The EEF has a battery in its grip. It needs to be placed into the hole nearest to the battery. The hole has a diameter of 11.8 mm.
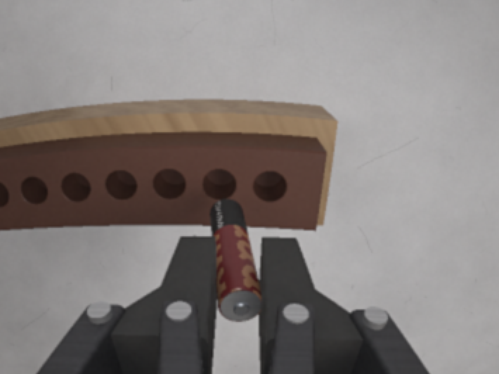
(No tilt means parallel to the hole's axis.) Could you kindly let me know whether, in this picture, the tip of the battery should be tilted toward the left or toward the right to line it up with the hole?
The tip should be tilted toward the right.
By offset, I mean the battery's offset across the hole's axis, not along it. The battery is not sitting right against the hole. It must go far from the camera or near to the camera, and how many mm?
Near to the camera, by 2.1 mm.
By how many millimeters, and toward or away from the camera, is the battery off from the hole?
2.1 mm away from the camera.
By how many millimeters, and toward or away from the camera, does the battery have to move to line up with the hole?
2.1 mm toward the camera.
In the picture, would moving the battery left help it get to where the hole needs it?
Yes
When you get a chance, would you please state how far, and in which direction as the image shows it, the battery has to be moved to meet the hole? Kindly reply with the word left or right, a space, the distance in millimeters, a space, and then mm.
left 3.2 mm
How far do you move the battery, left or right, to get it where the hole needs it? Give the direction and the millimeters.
3.2 mm left
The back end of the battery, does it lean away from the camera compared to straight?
Yes
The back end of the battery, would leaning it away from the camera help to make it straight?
No
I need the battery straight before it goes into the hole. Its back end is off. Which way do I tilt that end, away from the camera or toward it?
Toward the camera.
